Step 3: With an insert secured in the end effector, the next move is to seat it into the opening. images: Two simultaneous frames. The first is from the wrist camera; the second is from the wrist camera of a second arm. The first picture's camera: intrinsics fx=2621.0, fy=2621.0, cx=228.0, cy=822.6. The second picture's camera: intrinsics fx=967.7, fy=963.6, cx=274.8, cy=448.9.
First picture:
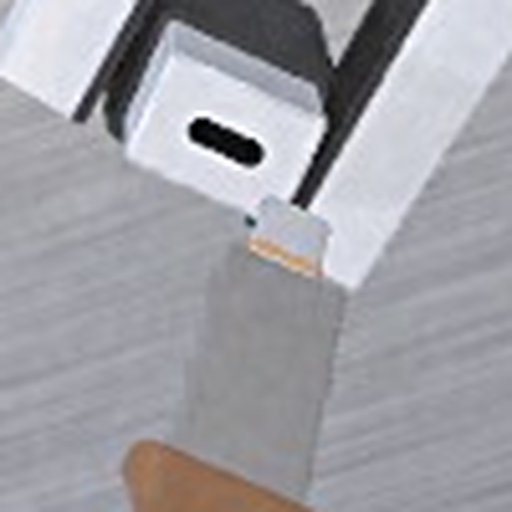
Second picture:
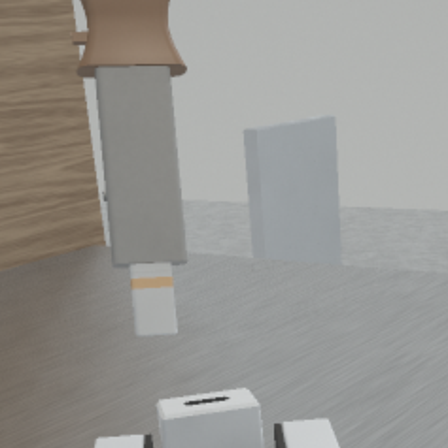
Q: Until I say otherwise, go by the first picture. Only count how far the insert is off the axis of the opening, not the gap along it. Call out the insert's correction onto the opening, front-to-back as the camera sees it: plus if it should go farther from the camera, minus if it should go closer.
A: -2.9 mm
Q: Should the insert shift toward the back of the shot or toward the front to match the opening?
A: Toward the front
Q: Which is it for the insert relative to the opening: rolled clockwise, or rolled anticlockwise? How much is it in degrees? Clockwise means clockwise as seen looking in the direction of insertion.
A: 1° anticlockwise
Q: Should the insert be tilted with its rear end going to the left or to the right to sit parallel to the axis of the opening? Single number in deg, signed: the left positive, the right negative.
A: -13
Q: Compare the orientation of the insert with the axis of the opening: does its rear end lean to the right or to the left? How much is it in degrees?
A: 13° left
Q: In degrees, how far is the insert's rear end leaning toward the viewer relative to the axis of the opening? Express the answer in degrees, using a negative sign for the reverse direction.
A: -12
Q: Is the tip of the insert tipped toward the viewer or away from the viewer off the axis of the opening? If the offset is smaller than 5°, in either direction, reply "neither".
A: Toward
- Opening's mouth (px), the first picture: (226, 142)
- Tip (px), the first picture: (295, 214)
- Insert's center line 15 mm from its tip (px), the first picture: (263, 350)
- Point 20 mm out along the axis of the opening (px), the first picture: (238, 237)
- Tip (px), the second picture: (156, 334)
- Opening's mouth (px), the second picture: (206, 401)
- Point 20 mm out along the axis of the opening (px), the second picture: (185, 224)
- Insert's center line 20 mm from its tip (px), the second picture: (140, 156)
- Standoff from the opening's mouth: 0.0083 m
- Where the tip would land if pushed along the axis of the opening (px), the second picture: (166, 406)
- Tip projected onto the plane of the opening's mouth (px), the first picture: (288, 176)
